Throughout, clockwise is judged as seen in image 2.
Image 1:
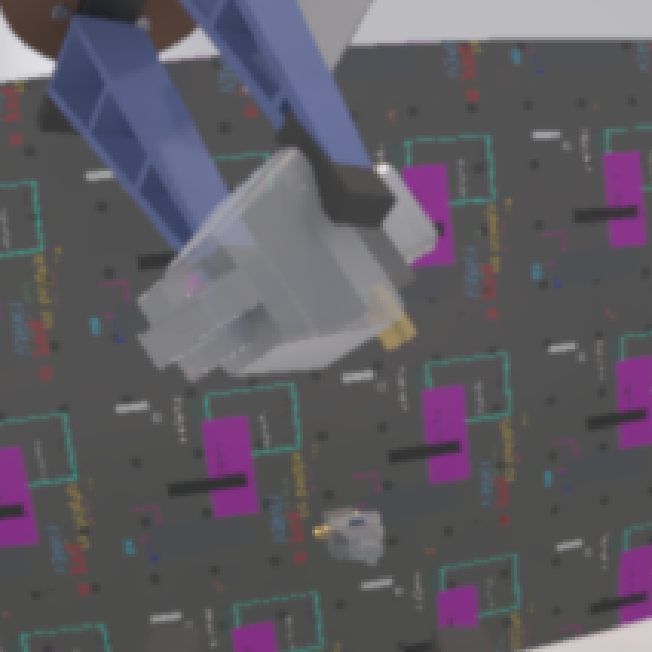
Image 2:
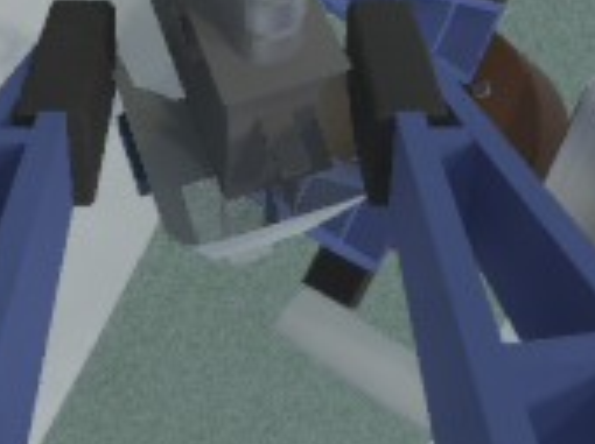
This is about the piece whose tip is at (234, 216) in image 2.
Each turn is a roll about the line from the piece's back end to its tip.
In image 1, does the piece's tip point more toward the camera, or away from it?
toward
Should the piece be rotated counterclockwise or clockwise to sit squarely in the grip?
clockwise
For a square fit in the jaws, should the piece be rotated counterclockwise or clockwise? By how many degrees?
19° clockwise
